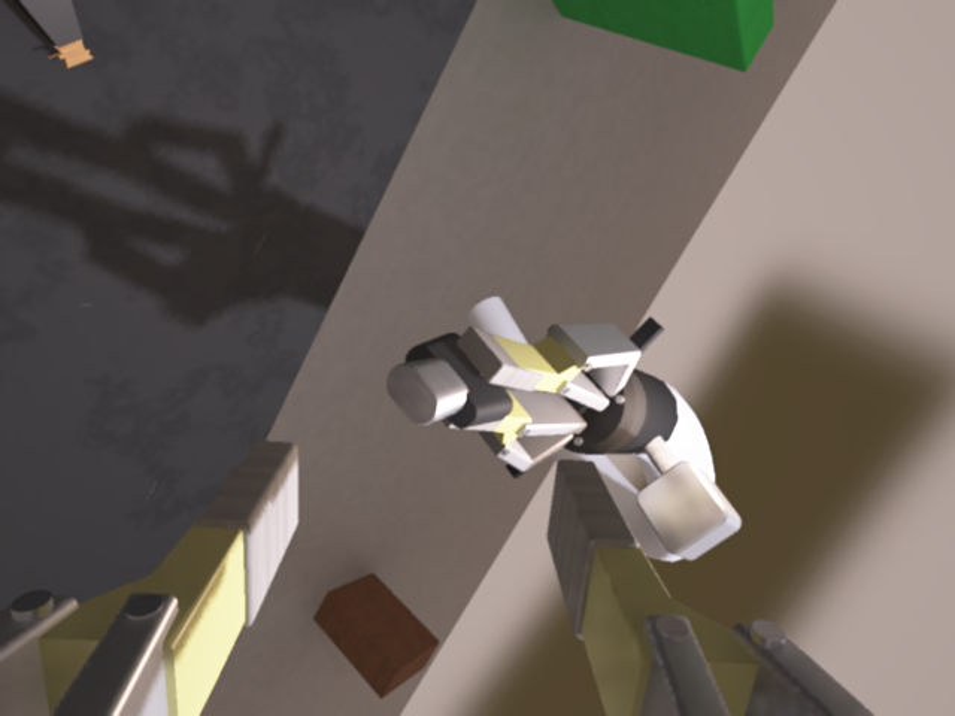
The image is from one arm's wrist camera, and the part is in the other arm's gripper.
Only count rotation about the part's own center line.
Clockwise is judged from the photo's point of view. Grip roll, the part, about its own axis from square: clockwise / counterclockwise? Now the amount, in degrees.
Clockwise, 6°
